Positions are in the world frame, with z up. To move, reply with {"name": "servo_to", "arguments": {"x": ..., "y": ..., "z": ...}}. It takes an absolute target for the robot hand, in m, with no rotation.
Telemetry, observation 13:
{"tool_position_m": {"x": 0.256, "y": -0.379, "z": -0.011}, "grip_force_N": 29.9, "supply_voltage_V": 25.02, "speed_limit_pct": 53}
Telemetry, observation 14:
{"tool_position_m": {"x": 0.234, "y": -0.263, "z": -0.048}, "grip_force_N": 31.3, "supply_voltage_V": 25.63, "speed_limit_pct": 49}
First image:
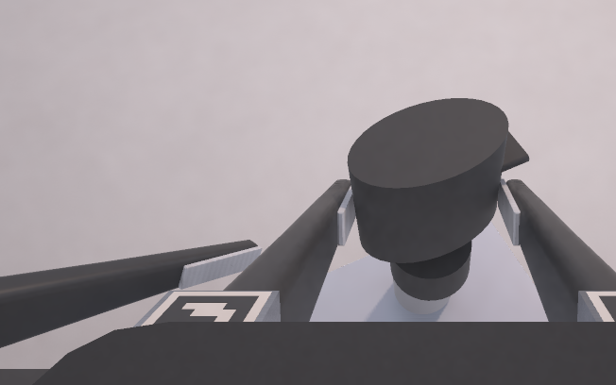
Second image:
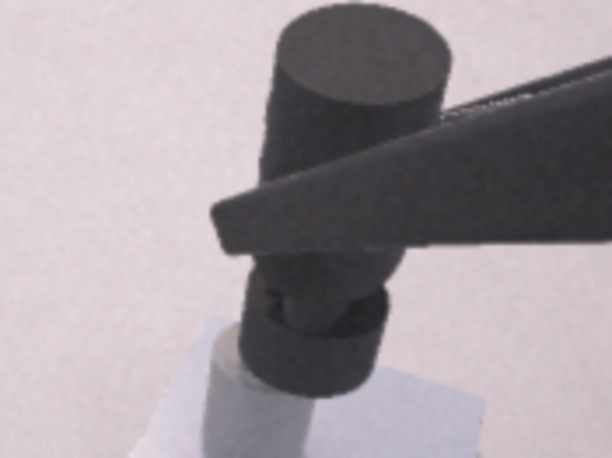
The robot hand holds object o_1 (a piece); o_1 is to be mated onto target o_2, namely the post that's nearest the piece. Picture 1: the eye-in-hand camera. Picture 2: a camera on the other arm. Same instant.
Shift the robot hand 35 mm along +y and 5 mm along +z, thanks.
{"name": "servo_to", "arguments": {"x": 0.234, "y": -0.228, "z": -0.043}}

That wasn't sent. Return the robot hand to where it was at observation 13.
{"name": "servo_to", "arguments": {"x": 0.256, "y": -0.379, "z": -0.011}}

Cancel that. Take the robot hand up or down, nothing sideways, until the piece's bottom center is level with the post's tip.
{"name": "servo_to", "arguments": {"x": 0.234, "y": -0.263, "z": -0.051}}
